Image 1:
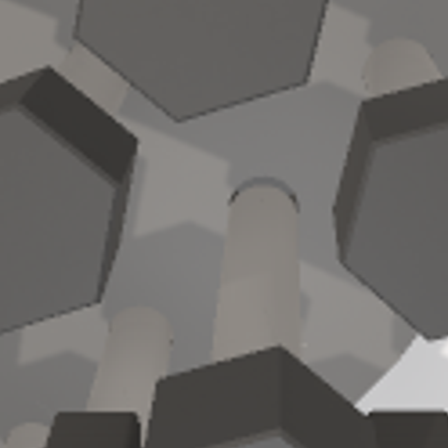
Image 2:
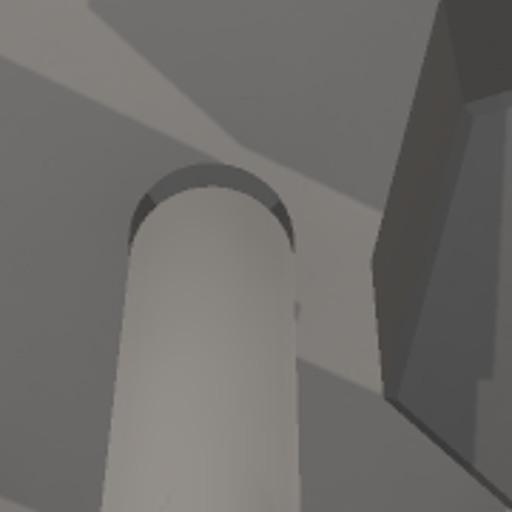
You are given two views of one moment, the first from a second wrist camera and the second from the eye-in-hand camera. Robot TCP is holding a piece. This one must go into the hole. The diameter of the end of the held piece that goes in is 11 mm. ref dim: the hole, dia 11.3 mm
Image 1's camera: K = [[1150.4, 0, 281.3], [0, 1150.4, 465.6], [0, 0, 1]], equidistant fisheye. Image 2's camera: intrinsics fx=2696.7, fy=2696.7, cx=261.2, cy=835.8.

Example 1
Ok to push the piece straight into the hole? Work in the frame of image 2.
Yes. It's lined up and straight, so slide it straight in.
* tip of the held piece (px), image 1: (262, 218)
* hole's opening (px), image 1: (263, 209)
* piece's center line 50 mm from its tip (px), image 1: (256, 364)
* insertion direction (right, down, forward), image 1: [0.00, -0.54, 0.84]
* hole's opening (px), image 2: (211, 243)
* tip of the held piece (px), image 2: (211, 266)
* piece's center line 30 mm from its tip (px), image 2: (203, 456)
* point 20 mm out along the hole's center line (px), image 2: (206, 360)
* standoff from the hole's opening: 0.004 m
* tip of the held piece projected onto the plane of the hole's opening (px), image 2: (212, 243)
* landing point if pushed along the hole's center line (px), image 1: (263, 209)
